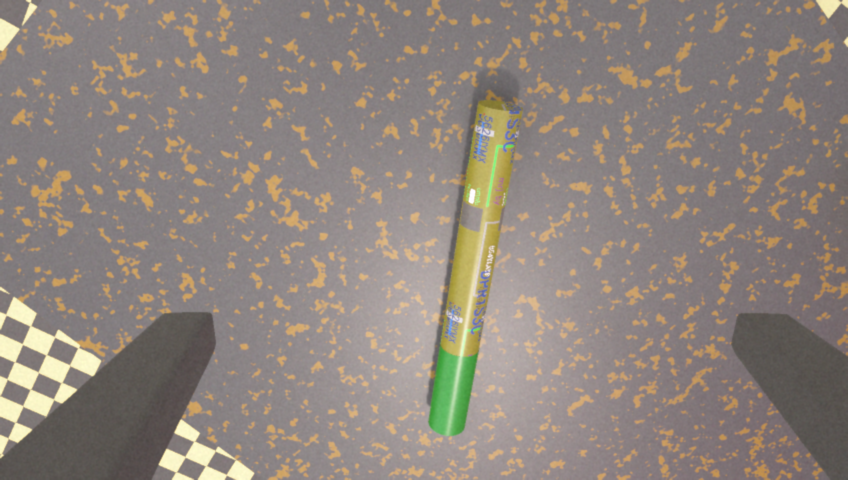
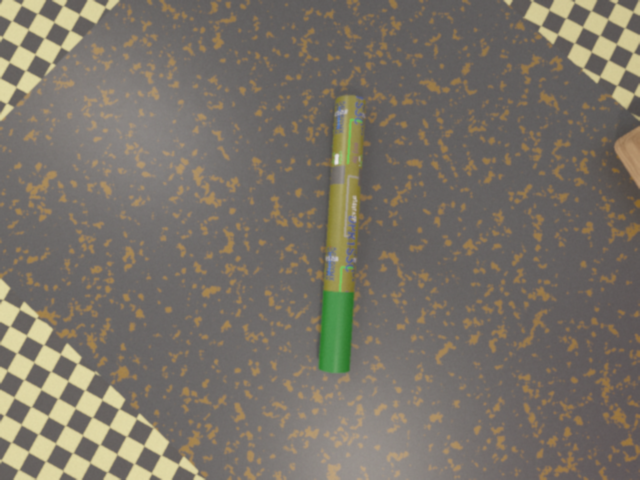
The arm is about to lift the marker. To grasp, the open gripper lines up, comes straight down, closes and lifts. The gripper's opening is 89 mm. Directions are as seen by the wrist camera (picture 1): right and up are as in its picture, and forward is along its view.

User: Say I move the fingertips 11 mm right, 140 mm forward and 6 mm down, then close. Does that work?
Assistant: No.
